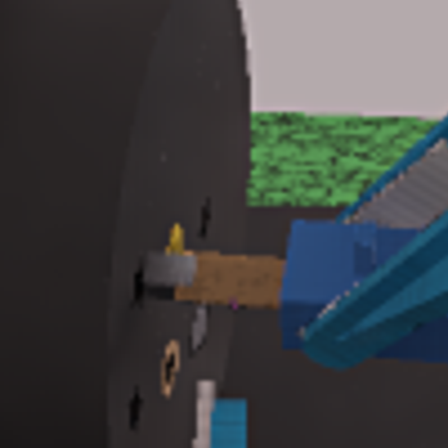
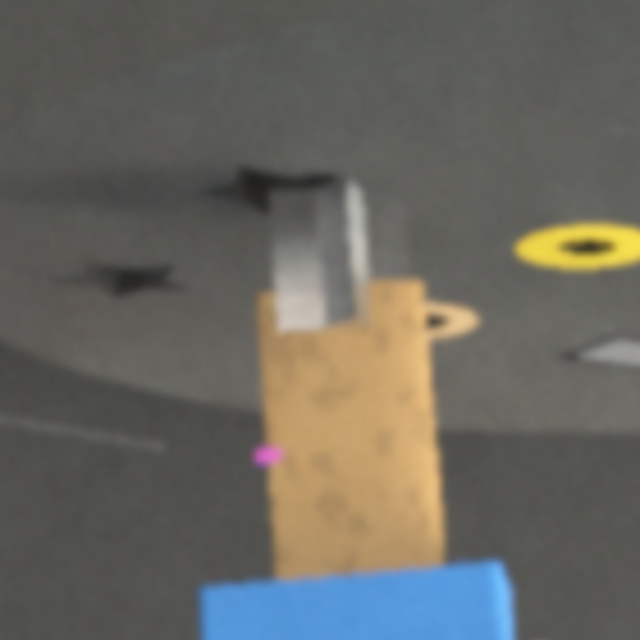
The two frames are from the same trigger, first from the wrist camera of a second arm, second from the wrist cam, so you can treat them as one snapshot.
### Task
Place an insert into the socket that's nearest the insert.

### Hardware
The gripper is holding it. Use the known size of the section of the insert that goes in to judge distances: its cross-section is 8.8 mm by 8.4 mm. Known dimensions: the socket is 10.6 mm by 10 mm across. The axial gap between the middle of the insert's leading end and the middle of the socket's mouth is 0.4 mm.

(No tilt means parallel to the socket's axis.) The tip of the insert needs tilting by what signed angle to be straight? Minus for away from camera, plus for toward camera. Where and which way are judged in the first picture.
-3°
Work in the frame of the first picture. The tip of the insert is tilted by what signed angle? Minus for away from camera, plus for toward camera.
+3°
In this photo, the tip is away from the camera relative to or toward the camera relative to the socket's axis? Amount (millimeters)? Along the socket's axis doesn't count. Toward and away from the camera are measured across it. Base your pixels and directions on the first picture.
Away, 2.5 mm
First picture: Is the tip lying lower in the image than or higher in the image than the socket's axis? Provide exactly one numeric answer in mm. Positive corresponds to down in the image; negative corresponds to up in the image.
-2.5
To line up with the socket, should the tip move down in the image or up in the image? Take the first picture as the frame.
Down
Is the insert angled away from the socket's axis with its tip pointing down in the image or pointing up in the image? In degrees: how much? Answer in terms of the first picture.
Down, 2°
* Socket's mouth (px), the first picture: (139, 285)
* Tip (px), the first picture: (146, 272)
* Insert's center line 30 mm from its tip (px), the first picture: (311, 286)
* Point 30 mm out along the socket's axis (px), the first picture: (304, 305)
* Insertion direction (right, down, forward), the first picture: [-0.98, -0.12, 0.18]
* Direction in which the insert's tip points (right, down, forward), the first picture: [-0.99, -0.09, 0.13]
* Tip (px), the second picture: (332, 197)
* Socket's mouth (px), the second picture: (277, 190)
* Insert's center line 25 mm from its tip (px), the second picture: (361, 576)
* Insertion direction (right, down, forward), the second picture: [-0.03, -0.99, 0.12]
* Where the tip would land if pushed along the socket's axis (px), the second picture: (332, 191)
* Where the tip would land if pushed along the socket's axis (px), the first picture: (144, 272)
